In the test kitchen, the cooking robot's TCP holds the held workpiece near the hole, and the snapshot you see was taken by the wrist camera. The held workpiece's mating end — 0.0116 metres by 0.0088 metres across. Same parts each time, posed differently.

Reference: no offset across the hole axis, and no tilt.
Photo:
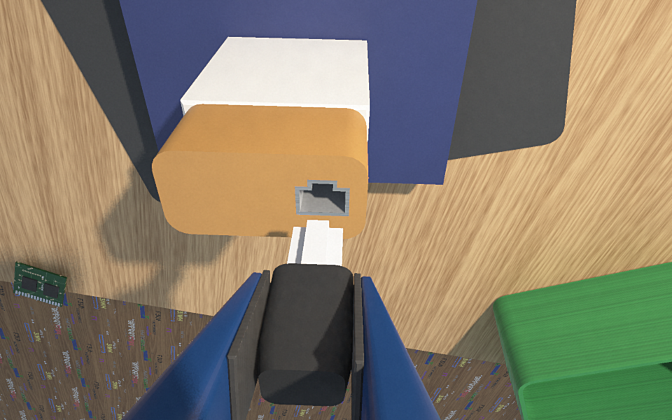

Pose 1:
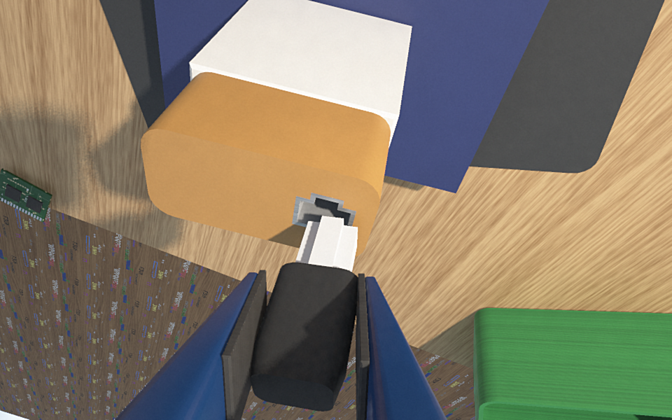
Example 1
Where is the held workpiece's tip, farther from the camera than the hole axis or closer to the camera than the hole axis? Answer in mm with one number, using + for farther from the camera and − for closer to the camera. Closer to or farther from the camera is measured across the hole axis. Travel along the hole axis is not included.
2.1

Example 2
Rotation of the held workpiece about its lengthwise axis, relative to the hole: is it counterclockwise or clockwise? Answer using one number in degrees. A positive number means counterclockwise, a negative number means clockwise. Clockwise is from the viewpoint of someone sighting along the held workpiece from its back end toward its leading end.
9.9

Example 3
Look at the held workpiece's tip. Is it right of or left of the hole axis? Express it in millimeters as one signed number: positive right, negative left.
3.3

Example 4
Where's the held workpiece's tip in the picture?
(333, 233)

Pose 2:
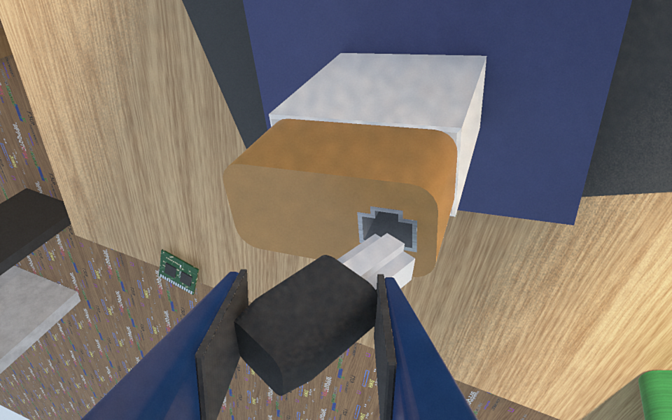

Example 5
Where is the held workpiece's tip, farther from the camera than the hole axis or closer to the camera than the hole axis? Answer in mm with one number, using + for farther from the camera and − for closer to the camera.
1.9

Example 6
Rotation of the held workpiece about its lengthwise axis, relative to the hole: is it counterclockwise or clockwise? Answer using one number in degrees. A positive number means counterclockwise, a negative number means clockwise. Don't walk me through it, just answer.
-7.3

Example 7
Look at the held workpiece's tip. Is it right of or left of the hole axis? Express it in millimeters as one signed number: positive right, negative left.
3.6

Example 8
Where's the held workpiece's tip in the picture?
(393, 255)

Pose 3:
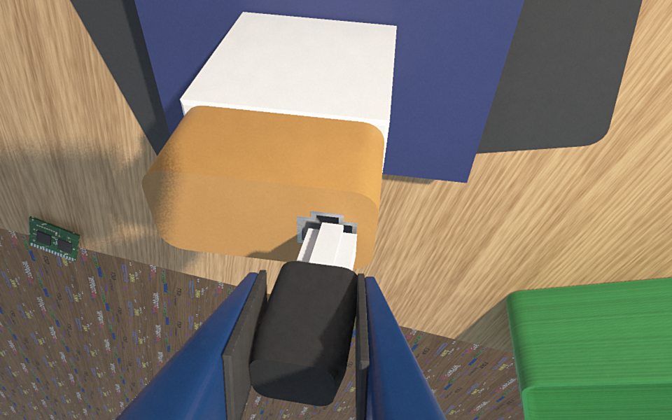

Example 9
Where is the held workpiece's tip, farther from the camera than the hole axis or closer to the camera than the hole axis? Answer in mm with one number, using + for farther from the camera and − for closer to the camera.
1.4

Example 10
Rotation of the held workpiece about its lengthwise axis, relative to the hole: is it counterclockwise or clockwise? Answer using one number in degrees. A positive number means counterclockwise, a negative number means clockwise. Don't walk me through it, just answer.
2.1

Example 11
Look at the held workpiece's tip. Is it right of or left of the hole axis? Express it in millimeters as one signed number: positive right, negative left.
1.8

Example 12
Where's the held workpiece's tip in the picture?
(332, 241)

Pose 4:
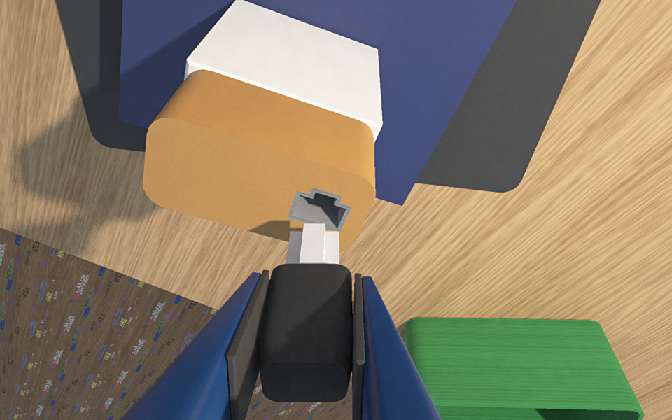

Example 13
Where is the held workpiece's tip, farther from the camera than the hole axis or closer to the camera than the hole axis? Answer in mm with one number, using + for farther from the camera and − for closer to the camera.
1.9

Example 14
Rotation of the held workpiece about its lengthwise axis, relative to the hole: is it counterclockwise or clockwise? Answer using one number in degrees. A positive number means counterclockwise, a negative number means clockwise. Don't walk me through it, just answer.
19.2

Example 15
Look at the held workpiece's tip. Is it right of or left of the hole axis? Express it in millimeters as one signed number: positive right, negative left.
-0.1

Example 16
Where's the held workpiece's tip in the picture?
(315, 241)

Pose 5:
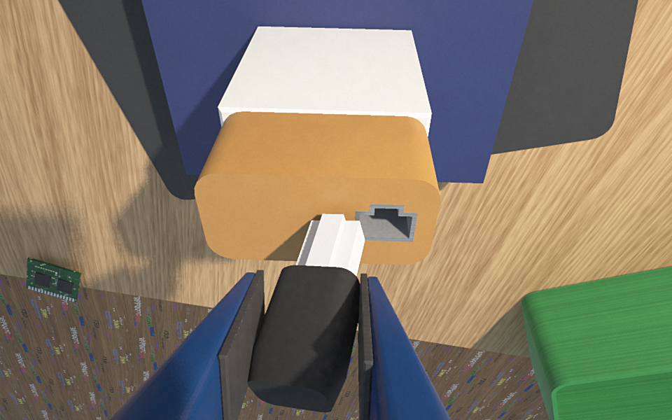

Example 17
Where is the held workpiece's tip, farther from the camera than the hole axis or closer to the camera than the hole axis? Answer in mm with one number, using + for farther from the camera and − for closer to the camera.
-0.6

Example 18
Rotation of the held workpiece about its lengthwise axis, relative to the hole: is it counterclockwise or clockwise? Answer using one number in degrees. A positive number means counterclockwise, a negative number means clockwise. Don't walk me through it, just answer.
12.9

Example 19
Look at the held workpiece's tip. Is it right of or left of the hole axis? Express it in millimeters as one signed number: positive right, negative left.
-10.9

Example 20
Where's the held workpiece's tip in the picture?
(338, 229)

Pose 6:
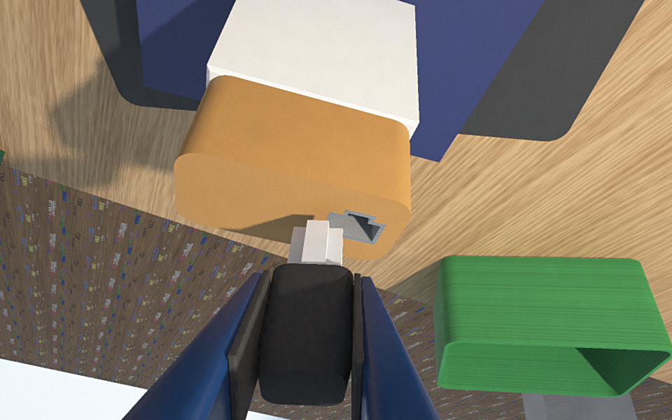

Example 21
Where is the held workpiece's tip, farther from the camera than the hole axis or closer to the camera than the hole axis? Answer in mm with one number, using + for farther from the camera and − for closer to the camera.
-1.6

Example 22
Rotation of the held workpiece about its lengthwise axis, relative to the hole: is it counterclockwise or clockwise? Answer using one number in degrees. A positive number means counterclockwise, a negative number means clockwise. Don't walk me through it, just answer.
15.1

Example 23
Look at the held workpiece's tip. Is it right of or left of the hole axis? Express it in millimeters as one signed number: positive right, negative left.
-8.1

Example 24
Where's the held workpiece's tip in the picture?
(318, 237)

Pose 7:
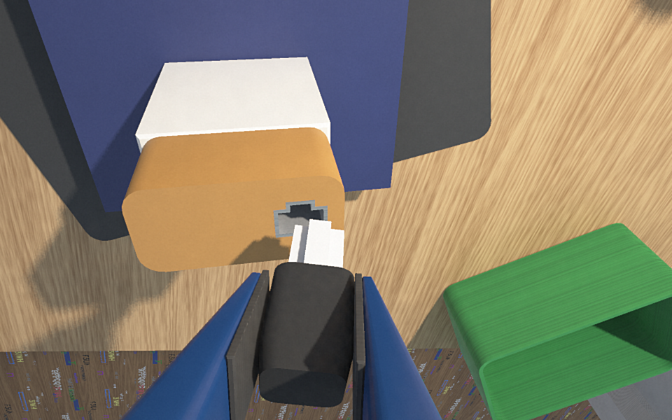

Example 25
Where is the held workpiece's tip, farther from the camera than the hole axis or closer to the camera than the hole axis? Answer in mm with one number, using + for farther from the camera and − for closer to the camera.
-4.9

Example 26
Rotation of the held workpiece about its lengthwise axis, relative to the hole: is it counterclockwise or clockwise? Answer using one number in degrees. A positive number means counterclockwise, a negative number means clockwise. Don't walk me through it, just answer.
-6.0

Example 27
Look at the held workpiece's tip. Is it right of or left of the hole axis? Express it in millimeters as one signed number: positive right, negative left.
3.6

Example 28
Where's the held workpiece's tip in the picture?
(318, 237)
